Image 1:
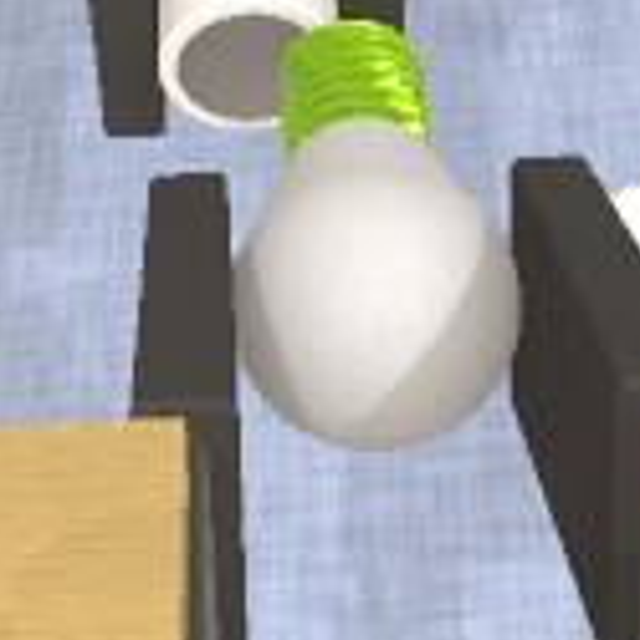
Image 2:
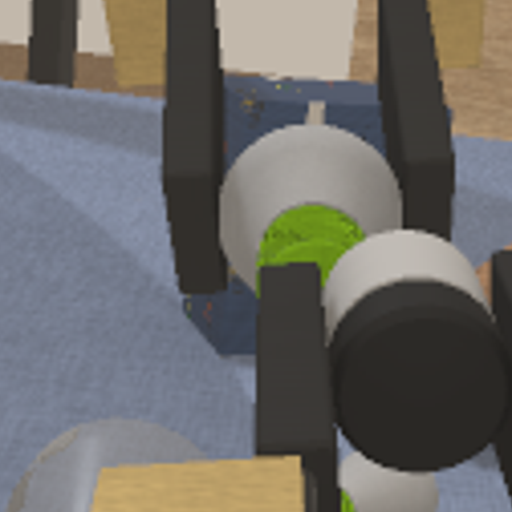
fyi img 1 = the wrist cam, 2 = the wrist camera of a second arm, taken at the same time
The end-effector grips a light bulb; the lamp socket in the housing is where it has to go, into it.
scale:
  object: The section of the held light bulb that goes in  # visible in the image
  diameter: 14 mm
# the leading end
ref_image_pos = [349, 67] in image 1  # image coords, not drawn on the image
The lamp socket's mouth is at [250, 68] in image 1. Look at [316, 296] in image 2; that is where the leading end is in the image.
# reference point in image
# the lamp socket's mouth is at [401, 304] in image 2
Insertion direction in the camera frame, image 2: [0.04, 0.34, -0.94]
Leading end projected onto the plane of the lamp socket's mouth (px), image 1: [348, 57]
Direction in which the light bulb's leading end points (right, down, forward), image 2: [0.04, 0.34, -0.94]
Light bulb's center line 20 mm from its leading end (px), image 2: [312, 239]
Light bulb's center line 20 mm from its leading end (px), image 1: [365, 221]

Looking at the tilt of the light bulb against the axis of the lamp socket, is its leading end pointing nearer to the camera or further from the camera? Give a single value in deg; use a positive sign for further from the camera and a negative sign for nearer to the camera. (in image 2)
0
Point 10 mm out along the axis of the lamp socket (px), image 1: [255, 141]
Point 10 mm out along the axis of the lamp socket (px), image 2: [394, 274]

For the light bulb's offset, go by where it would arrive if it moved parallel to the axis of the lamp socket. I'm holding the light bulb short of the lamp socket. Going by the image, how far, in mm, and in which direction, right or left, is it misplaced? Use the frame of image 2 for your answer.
9.4 mm, left

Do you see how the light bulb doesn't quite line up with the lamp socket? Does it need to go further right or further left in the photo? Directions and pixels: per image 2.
It needs to go further right.

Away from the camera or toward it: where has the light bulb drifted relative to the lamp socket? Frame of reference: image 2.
Toward it
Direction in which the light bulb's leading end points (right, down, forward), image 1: [-0.04, -0.73, 0.69]
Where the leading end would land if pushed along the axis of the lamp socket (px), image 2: [316, 301]
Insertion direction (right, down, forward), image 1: [-0.05, -0.73, 0.69]
